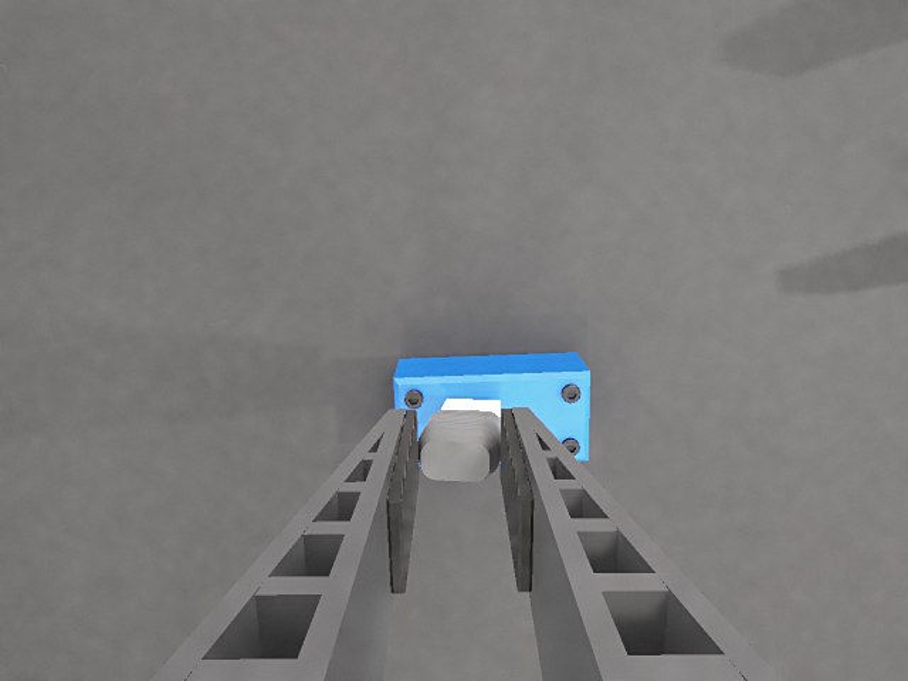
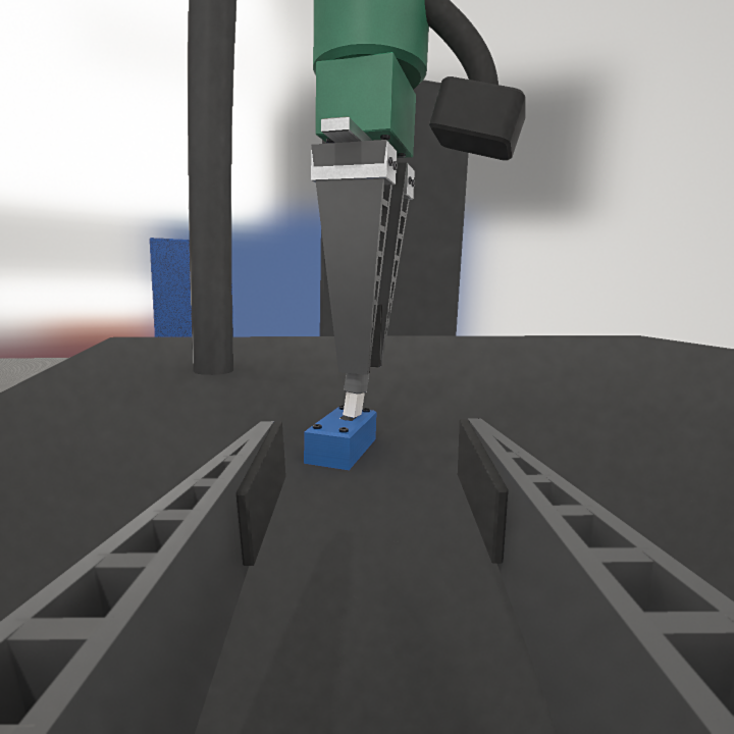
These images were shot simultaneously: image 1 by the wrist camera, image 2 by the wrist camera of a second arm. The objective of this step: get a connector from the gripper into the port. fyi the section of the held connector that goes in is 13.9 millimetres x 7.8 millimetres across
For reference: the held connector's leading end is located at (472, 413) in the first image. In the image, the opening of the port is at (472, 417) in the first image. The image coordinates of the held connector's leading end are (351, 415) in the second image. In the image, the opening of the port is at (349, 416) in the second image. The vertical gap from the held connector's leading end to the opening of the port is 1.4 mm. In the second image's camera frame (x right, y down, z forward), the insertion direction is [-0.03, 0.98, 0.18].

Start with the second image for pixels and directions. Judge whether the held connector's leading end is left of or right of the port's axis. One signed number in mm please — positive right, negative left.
1.6

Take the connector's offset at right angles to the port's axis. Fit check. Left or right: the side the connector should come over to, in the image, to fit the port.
Left

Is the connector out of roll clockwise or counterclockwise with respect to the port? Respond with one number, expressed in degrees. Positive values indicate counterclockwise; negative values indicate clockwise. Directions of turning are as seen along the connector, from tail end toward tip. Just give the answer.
-1

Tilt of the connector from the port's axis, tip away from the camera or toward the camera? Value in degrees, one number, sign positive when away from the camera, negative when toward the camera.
-6

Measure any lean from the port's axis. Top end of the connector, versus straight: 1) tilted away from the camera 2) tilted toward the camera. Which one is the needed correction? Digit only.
2

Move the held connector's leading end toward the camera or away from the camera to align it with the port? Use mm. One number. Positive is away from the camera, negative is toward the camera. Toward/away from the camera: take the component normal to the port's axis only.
0.5

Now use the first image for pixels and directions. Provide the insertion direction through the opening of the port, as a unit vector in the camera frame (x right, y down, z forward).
[0.00, -0.25, 0.97]

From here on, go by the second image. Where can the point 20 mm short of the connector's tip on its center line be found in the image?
(356, 382)

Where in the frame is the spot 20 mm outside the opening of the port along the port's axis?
(349, 384)

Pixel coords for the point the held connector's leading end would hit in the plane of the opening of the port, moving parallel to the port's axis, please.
(351, 417)

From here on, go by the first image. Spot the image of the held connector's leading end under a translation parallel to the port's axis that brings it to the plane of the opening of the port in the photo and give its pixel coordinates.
(472, 411)
